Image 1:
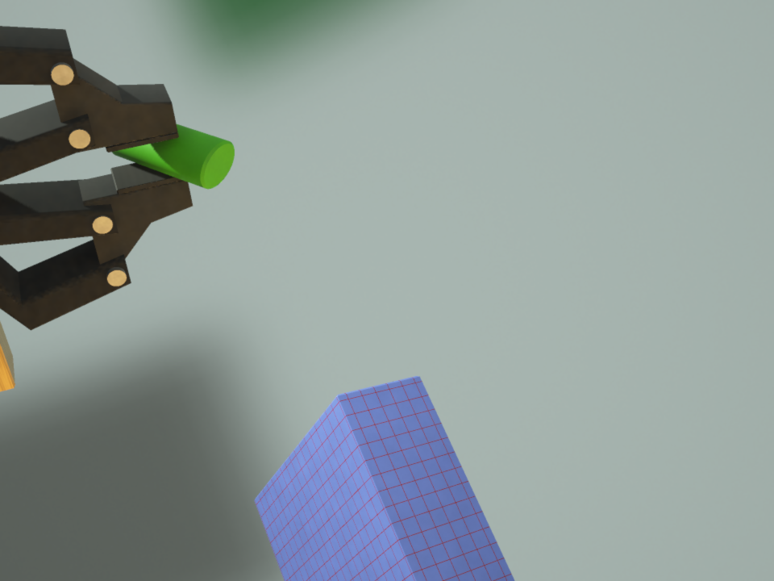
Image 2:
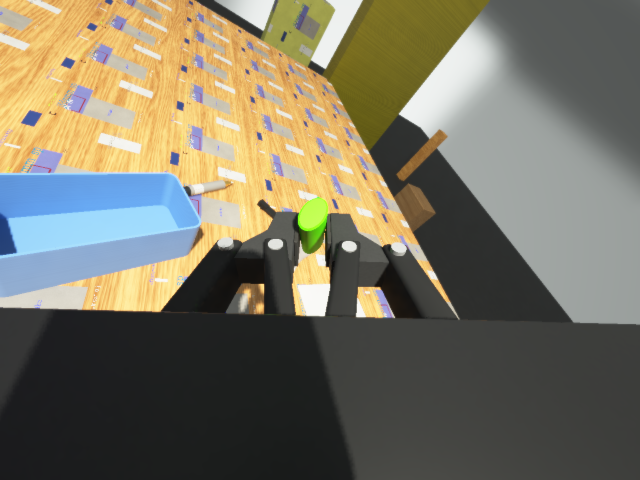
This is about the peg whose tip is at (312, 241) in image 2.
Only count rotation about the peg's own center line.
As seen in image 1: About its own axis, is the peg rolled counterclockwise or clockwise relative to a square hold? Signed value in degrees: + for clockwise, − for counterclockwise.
-31
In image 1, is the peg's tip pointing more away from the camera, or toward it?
toward
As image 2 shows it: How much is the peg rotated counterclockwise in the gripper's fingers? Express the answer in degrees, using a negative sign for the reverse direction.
-31
